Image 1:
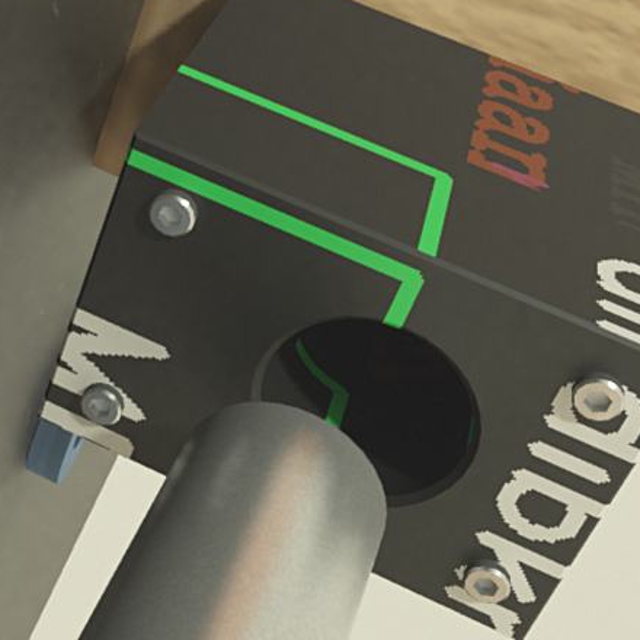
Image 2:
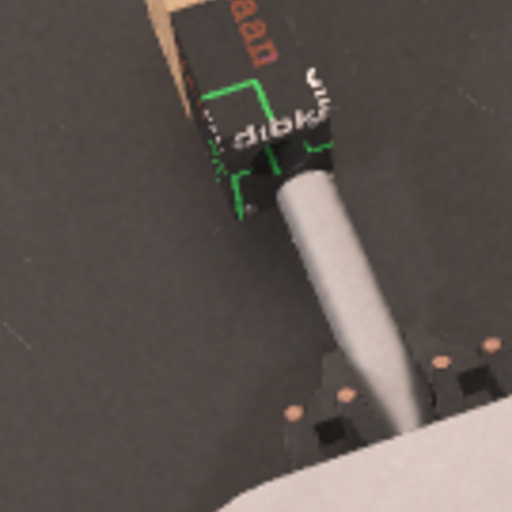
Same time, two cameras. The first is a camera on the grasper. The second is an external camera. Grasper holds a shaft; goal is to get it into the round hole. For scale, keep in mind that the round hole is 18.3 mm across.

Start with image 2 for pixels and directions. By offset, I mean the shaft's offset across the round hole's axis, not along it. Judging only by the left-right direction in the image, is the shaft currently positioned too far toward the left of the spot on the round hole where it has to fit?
No
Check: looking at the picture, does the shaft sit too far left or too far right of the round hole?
Too far right
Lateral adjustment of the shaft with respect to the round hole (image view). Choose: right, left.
Left
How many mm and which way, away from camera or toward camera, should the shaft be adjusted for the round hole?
4.7 mm toward the camera.
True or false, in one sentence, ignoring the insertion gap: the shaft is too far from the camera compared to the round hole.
True, it is too far from the camera.
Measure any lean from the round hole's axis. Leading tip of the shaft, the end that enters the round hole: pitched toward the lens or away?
Toward the lens
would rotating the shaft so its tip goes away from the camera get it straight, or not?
yes
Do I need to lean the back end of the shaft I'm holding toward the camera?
Yes.
